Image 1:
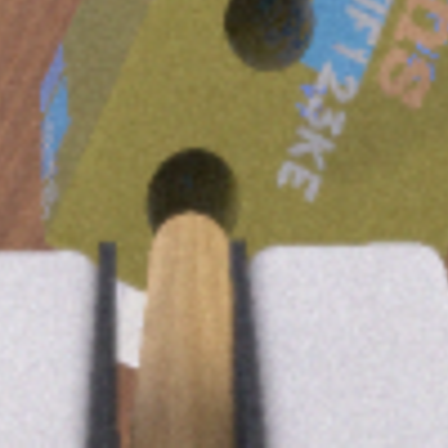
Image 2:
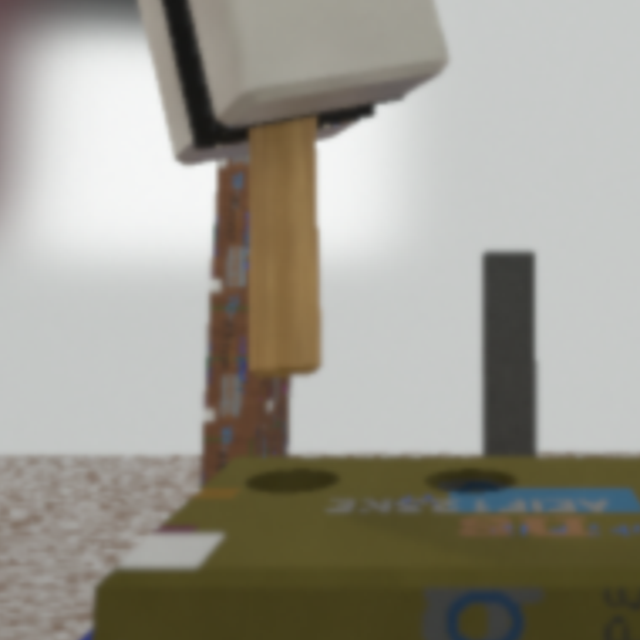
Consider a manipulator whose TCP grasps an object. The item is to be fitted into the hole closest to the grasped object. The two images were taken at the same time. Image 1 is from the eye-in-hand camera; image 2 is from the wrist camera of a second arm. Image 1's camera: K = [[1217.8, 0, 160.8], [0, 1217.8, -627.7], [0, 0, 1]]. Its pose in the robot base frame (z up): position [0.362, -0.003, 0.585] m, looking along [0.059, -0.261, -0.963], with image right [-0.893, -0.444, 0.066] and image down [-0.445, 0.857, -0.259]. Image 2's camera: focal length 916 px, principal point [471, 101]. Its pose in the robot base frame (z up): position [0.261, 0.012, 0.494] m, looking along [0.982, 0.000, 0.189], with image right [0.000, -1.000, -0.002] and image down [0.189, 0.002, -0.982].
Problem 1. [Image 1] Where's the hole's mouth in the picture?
[193, 201]
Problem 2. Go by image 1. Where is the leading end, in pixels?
[191, 255]
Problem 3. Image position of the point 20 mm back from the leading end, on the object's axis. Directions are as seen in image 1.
[184, 425]
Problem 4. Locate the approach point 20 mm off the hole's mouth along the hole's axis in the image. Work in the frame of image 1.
[235, 337]
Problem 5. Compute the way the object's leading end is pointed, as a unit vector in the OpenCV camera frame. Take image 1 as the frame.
[0.04, 0.24, 0.97]
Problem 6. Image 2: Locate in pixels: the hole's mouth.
[292, 480]
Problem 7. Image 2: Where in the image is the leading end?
[285, 376]
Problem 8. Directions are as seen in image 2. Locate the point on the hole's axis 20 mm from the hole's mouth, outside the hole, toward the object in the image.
[300, 221]
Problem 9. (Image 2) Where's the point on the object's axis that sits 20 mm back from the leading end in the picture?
[283, 134]
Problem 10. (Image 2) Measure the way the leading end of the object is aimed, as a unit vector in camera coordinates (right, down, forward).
[0.07, 0.96, -0.28]
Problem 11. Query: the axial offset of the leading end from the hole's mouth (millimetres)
7.7 mm
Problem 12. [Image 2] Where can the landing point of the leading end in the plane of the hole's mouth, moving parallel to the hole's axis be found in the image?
[282, 477]
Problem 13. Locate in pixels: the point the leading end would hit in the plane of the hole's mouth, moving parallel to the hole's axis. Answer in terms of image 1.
[178, 209]
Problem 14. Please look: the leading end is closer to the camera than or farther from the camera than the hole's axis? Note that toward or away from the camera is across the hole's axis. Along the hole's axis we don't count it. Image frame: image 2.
farther
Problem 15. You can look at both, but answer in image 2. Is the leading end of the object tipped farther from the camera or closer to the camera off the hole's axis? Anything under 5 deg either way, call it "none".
closer
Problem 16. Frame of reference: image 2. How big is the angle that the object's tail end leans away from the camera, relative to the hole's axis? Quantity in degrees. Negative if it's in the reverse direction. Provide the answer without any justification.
8
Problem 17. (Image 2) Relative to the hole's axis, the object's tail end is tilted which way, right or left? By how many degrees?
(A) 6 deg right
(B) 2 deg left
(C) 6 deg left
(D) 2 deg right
B
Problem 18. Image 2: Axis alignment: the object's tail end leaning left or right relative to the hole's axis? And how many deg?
left, 2 deg
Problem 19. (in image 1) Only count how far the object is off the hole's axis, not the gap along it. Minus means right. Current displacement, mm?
1.2 mm
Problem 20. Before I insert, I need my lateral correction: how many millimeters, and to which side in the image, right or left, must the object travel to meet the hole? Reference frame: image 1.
1.2 mm, right
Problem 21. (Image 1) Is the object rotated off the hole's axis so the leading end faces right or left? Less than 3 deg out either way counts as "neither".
right
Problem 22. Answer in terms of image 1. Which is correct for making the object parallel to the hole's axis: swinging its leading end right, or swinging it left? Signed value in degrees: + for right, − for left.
-8
